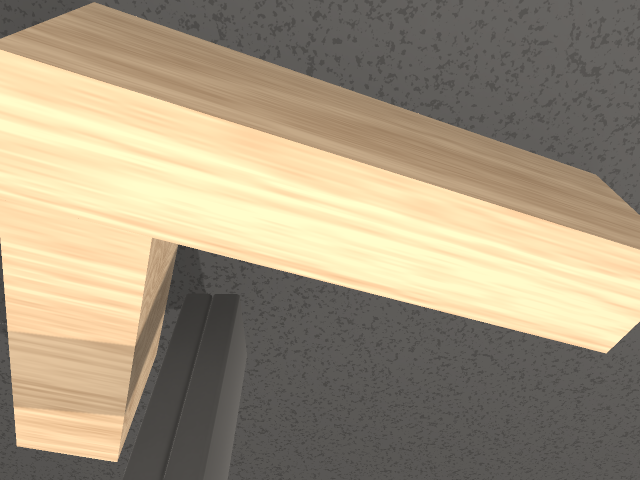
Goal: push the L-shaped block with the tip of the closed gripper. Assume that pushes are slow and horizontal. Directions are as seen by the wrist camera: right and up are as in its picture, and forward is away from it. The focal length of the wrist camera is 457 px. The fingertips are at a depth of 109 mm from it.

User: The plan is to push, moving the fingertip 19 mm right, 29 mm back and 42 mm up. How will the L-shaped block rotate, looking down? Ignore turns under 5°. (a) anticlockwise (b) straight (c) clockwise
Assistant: b
